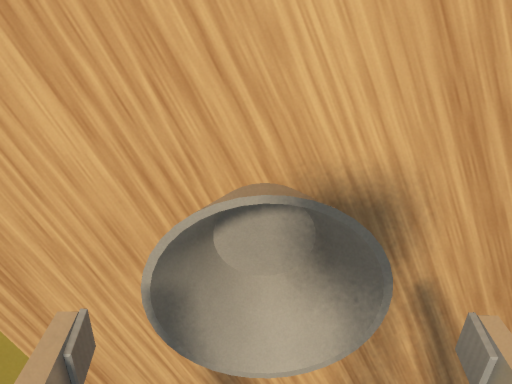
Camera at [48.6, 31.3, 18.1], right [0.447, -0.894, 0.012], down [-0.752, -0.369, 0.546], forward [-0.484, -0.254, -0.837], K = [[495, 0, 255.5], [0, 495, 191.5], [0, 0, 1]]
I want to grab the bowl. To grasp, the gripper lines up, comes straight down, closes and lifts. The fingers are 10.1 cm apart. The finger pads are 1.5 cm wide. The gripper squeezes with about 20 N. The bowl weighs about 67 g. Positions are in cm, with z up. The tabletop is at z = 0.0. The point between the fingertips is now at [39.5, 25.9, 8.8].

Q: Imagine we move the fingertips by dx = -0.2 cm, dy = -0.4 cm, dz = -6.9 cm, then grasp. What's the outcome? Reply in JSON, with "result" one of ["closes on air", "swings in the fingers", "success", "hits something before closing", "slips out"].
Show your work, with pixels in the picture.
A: Open fingertips: [146, 196] and [402, 200]
Their height above the table: 1.9 cm
Way in: clear.
The fingers overlap it by 2.4 cm from their tips.
Width at the pads: 8.1 cm
Once gripped, the pads press on it about 10° from head-on.
Weight: about 67 g
Center of mass: [265, 259], 3.2 cm horizontally from the middle of where it's gripped
The pads can hold that.
Answer: {"result": "success"}

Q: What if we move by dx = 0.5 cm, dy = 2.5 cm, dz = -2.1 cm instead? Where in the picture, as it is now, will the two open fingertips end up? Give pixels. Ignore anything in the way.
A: [31, 233] and [379, 237]

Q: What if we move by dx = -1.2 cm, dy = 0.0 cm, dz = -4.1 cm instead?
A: [113, 258] and [398, 261]

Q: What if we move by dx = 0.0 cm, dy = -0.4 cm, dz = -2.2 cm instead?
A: [122, 276] and [445, 279]
